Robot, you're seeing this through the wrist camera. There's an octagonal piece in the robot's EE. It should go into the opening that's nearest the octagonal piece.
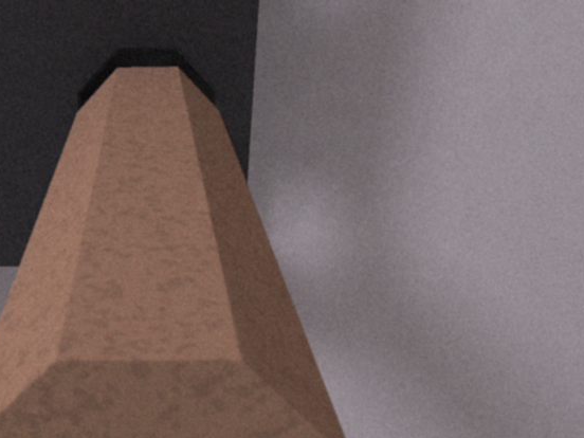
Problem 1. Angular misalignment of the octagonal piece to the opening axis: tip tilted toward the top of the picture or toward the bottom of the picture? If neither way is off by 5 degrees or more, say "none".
none

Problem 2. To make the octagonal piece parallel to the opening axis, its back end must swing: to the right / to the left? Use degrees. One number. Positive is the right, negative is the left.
0

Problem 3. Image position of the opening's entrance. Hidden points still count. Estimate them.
(148, 122)

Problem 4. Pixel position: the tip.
(147, 141)

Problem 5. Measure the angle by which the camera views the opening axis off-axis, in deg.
12 degrees

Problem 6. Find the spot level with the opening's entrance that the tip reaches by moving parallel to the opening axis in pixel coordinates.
(147, 122)

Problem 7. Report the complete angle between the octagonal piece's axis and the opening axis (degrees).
0 degrees
